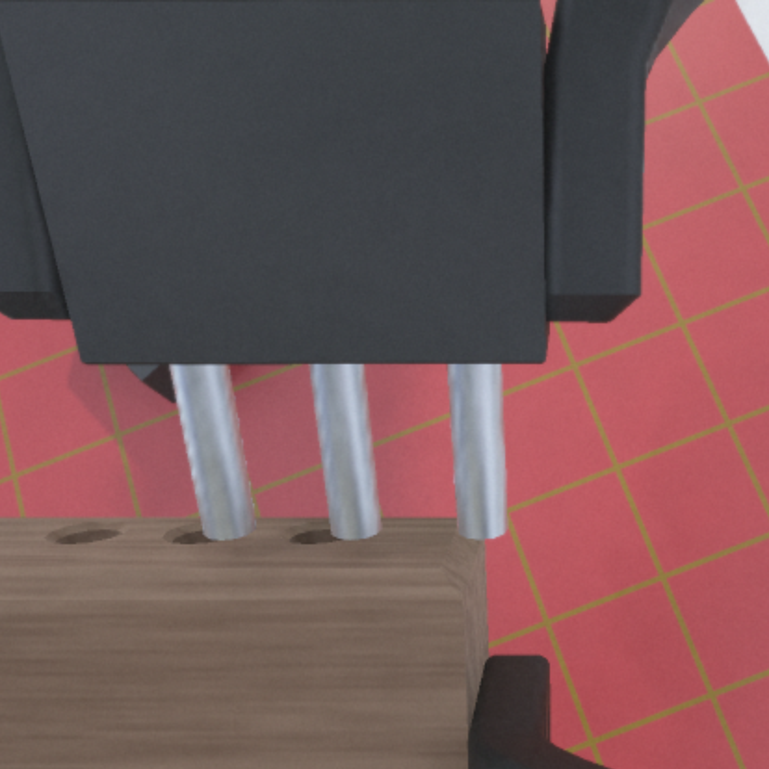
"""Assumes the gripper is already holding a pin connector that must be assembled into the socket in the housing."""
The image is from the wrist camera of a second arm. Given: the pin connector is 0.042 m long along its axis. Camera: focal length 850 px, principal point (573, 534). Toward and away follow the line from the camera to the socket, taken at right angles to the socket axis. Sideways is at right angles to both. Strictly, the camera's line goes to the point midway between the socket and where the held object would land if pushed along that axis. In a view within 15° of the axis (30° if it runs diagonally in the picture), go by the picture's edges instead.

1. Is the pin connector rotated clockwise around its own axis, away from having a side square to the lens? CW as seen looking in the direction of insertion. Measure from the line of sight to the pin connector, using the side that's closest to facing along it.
Yes
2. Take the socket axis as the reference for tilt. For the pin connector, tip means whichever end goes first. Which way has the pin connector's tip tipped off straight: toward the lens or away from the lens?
Away from the lens, by 6°.
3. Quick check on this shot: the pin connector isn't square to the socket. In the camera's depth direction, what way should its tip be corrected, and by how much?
Toward the camera, 6°
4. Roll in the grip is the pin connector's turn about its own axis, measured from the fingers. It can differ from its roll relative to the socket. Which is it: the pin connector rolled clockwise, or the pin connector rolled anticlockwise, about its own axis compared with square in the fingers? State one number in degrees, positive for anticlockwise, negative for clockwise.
0
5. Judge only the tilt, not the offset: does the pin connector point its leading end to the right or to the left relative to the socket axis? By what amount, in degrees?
2° right
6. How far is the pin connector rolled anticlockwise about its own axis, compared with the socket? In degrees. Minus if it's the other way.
0
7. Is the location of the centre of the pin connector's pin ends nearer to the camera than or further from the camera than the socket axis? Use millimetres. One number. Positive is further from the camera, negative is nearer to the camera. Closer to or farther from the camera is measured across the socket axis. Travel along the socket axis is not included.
-12.7
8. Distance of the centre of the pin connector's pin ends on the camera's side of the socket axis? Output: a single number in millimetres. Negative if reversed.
12.7
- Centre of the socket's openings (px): (203, 532)
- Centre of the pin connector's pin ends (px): (356, 529)
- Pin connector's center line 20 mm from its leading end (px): (331, 315)
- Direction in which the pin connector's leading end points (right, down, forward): [0.00, 0.91, 0.42]
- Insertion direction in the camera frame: [0.00, 0.95, 0.31]
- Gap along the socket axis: 2.5 mm
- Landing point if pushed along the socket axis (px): (358, 554)
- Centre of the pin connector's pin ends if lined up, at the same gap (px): (200, 508)
